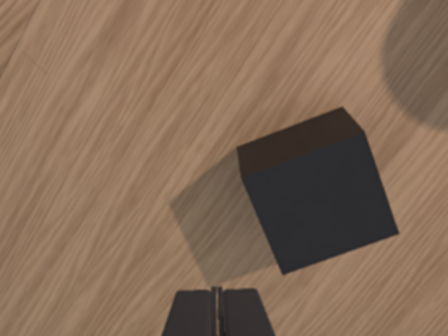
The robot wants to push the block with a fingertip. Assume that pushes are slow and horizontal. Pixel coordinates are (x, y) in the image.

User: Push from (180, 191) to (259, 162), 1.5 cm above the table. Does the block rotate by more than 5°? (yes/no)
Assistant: yes
